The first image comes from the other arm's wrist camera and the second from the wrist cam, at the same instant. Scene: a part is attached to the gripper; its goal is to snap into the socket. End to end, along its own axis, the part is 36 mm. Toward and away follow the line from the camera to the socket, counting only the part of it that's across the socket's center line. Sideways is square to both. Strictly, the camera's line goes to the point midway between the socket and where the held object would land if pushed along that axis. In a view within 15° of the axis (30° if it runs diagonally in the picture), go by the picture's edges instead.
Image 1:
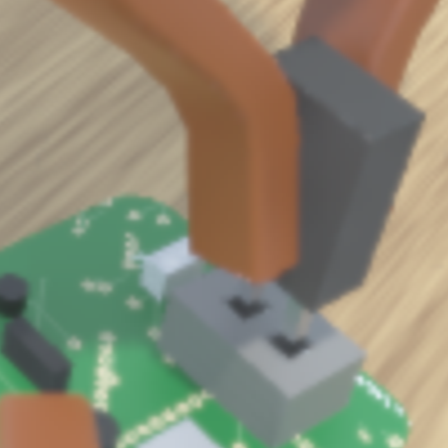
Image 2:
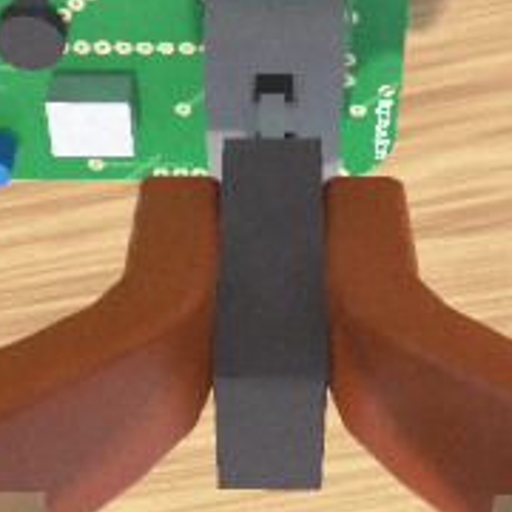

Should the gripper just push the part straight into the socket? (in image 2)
Yes. It's lined up and straight, so slide it straight in.
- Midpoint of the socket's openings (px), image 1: (267, 322)
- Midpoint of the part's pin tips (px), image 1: (269, 313)
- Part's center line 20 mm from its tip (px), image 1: (307, 193)
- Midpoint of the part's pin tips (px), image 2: (272, 131)
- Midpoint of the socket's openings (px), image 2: (273, 120)
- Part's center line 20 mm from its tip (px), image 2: (271, 286)
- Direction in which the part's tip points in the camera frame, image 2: [0.00, -0.71, 0.71]
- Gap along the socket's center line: 2 mm
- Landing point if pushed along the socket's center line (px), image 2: (272, 120)
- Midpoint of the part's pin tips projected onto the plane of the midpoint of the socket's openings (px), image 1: (267, 322)
